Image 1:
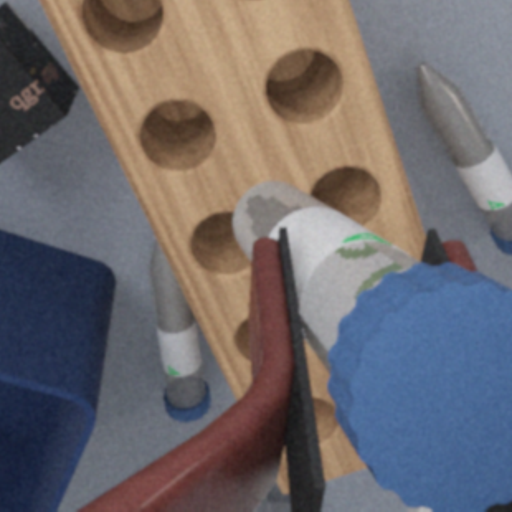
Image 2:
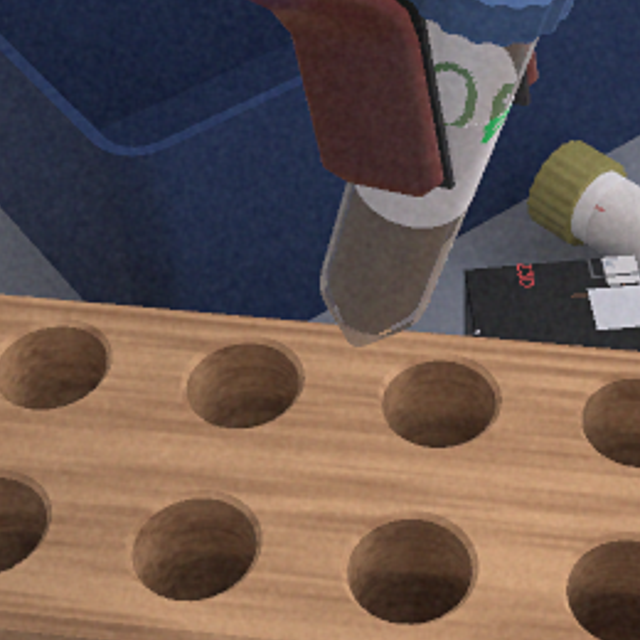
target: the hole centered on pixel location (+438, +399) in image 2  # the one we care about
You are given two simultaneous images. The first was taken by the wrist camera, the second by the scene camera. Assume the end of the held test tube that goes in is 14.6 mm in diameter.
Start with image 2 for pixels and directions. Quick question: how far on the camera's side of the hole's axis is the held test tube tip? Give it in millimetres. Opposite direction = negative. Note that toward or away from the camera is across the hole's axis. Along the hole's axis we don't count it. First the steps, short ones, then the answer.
Image 2: tip at (358, 335), hole at (438, 399)
Image 1: tip at (258, 207), hole at (178, 138)
Let g be the gap along the axis, d the offset away from image 2's camera, and s the offset to the right in image 2
s ≈ -11.5 mm
In image 2 it looks 9.1 mm out along the axis: 0.65 g + 0.76 d + 0.03 s = 9.1
In image 1 it looks 15.8 mm across the axis (right is positive): -0.84 d - 0.55 s = 15.8
Solving: g = 27.7 mm, d = -11.3 mm
Answer: 11.3
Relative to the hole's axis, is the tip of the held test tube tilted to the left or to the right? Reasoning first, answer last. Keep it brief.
Tip at (358, 335)
50 mm back along its center line: (434, 116)
If it were straight, that would be at (335, 39)
The difference has a component of 95.4 px to the right
At about 8.88 px/mm, that's 95.4 / 8.88 = 10.7 mm
Its tail end leans asin(10.7 / 50) = 12° that way, so its tip points to the left
Answer: Left
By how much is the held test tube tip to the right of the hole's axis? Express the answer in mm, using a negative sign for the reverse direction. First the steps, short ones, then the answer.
Tip at (358, 335), hole at (438, 399)
Gap along the axis ≈ 28.0 mm
Pushed straight in, it lands at (367, 460)
Its miss has a component of 73.9 px to the left
Scale that way ≈ 6.44 px/mm
Offset = 73.9 / 6.44 = 11.5 mm
Answer: -11.5
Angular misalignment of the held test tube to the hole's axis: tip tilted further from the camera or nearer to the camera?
Further
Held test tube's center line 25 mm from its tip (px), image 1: (290, 237)
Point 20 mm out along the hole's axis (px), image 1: (178, 175)
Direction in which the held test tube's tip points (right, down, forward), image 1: [-0.11, -0.03, 0.99]
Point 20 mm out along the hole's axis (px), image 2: (437, 312)
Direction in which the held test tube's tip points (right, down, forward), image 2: [-0.23, 0.49, 0.84]
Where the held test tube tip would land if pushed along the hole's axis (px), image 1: (244, 150)
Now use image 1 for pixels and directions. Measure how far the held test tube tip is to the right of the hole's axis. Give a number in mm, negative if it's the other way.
15.2
